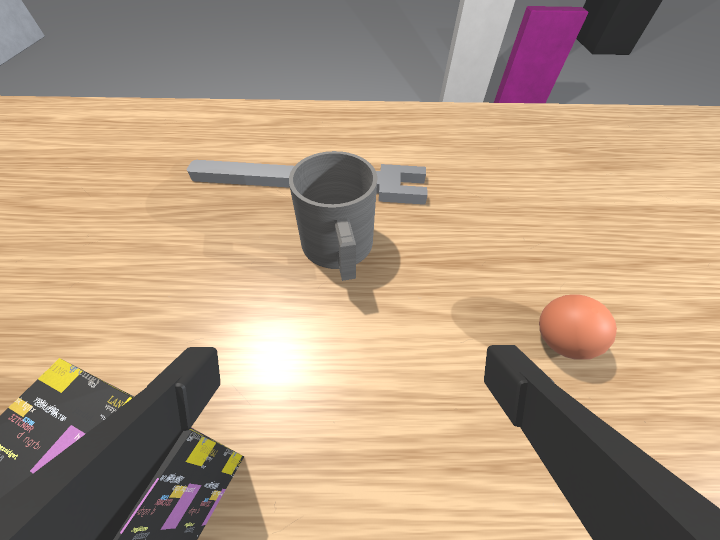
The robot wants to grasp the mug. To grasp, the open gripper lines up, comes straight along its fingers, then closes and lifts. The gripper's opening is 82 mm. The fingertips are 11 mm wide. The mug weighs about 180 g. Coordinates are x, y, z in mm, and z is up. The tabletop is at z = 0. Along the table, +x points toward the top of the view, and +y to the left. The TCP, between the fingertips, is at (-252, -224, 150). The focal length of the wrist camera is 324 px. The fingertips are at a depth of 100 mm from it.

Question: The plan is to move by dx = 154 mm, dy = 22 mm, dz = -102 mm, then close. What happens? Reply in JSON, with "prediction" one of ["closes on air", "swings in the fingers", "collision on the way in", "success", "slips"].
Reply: {"prediction": "success"}
